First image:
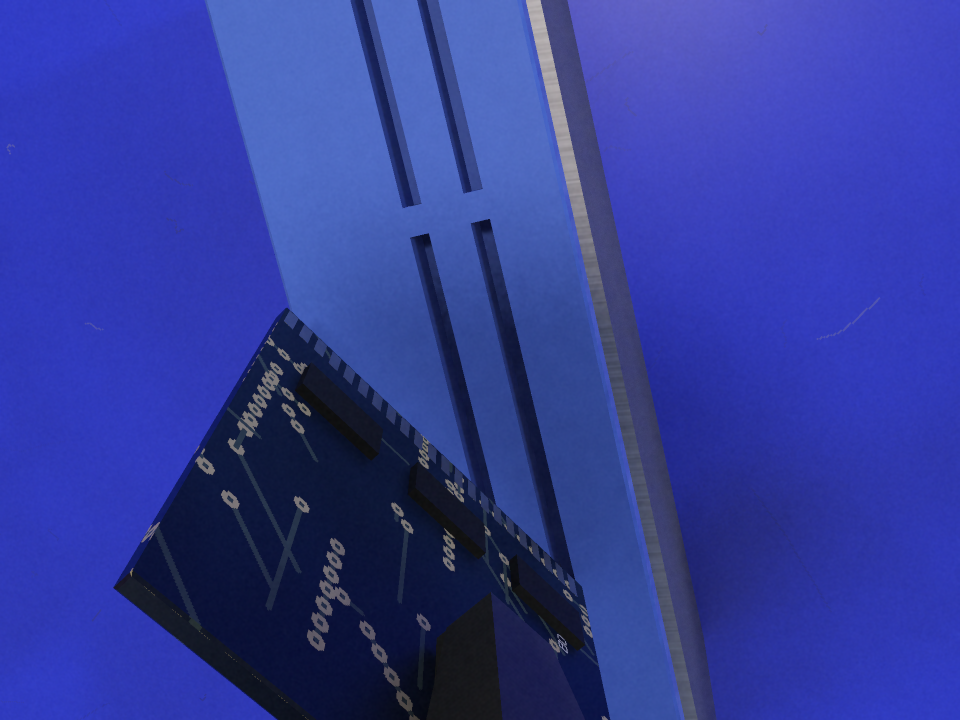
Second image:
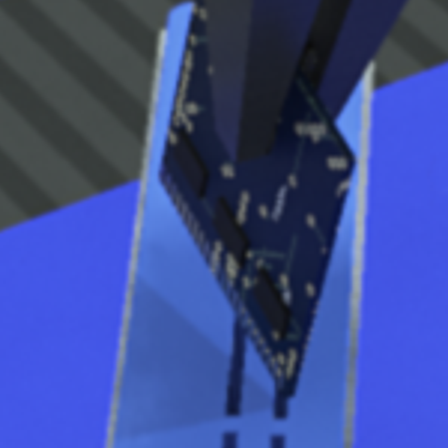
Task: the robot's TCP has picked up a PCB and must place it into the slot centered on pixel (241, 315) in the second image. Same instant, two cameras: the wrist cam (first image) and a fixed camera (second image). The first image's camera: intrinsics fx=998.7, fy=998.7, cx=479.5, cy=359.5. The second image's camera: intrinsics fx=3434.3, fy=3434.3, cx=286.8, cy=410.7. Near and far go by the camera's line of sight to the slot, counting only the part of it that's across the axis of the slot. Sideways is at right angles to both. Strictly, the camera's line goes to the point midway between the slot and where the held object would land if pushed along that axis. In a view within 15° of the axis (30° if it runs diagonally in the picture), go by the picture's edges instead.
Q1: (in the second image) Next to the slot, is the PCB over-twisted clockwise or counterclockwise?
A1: counterclockwise
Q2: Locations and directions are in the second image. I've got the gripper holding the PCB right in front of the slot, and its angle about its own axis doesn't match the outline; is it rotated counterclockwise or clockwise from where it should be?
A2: It's rotated 29° counterclockwise from where it should be.
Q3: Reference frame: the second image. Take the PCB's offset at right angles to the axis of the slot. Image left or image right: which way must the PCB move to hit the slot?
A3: Image right
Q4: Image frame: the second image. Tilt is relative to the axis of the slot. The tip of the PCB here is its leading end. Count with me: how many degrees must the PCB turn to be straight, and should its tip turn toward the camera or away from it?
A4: 9 degrees, toward the camera.
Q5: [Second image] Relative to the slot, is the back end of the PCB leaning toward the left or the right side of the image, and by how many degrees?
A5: Toward the right side, 7 degrees
